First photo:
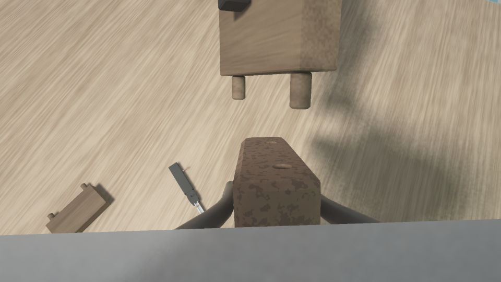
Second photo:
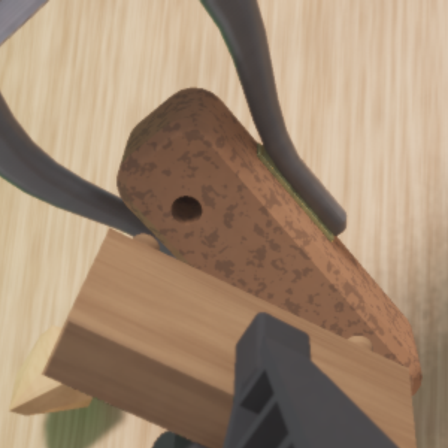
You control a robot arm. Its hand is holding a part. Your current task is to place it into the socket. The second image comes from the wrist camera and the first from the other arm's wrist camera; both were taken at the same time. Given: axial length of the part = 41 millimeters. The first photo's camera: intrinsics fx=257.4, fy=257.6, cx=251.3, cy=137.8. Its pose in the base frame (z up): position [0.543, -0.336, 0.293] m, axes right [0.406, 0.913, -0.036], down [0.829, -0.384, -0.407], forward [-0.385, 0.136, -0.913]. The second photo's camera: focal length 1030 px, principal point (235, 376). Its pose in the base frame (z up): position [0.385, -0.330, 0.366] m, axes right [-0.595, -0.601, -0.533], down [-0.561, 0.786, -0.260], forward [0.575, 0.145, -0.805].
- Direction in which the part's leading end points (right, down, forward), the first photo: [-0.01, 0.98, 0.21]
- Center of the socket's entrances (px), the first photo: (275, 152)
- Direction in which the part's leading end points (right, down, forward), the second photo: [0.09, -0.53, 0.84]
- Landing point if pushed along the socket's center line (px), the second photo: (254, 251)
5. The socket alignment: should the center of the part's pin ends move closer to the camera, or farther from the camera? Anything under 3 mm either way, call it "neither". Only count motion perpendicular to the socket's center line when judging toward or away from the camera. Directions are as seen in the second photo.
Farther
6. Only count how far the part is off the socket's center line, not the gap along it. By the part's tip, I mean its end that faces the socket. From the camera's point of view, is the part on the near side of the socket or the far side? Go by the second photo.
The near side.
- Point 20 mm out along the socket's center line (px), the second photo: (256, 339)
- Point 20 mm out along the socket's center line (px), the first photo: (274, 99)
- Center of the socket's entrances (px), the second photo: (257, 287)
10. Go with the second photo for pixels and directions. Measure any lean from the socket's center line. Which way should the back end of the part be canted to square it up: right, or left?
It should be canted right.
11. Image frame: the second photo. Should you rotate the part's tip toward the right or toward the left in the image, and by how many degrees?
Toward the left, 4.0°
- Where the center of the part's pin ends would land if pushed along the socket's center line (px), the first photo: (264, 156)
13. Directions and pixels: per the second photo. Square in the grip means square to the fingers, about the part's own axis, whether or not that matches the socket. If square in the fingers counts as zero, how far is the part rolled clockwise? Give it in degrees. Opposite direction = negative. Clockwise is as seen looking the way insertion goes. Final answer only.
-4.1
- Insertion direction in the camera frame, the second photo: [0.02, -0.56, 0.83]
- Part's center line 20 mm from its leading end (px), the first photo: (263, 41)
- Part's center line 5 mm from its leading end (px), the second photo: (251, 310)
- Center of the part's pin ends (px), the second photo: (253, 297)
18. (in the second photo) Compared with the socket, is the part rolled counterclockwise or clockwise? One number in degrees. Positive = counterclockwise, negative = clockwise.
24.8
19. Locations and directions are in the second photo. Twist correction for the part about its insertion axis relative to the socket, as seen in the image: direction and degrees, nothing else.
clockwise 24.8°
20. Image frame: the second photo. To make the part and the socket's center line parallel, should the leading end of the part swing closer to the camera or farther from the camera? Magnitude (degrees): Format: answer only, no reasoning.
1.4° closer
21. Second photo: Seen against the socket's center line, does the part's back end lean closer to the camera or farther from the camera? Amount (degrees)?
1.4° closer
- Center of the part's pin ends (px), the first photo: (262, 103)
